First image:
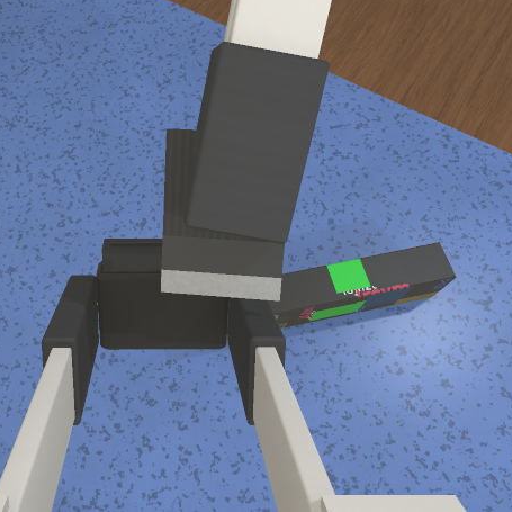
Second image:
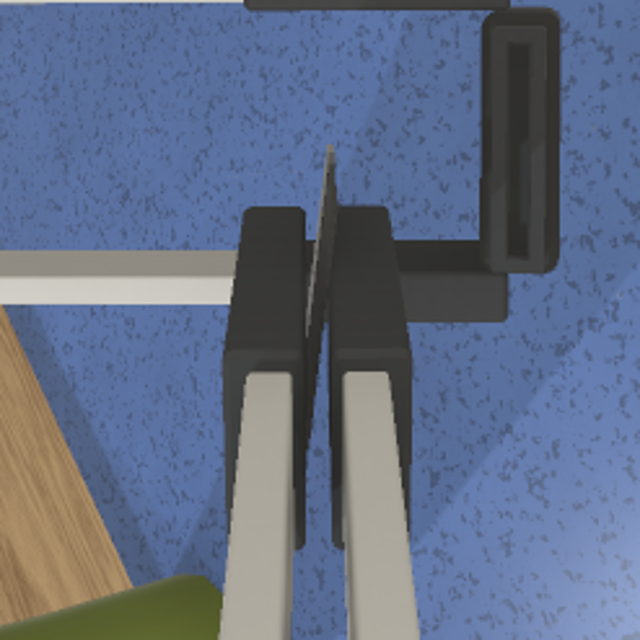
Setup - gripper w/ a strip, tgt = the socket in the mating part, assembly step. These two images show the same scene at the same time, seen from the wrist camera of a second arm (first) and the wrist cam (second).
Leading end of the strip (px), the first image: (219, 295)
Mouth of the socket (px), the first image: (162, 244)
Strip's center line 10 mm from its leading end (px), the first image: (222, 238)
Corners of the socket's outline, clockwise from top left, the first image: (111, 242), (214, 241), (215, 245), (110, 246)
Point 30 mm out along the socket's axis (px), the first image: (161, 96)
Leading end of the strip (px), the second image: (319, 240)
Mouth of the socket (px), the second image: (518, 151)
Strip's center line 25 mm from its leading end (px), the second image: (320, 319)
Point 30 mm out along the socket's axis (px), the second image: (507, 209)
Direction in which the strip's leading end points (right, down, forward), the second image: [-0.03, -0.11, 0.99]
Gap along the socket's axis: 0.4 mm
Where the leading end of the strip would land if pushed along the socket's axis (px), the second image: (319, 240)
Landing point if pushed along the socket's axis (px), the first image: (219, 297)

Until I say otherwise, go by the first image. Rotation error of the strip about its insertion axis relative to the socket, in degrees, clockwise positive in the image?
+7

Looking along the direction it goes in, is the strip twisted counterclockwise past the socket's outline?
No.

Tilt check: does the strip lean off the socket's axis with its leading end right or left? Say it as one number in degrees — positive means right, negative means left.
-2

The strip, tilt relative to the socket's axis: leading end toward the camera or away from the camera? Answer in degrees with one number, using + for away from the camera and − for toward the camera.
-11

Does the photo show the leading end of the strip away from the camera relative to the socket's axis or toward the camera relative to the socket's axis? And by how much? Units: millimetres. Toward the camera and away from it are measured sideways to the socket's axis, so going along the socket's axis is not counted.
Toward, 19.4 mm

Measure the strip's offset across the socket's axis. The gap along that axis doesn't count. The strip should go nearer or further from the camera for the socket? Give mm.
Further, 19.4 mm.

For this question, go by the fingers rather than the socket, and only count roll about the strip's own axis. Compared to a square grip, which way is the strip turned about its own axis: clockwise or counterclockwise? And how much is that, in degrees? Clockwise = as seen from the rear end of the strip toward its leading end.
Clockwise, 7°

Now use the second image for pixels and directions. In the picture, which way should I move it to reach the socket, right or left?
right

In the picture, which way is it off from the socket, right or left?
left
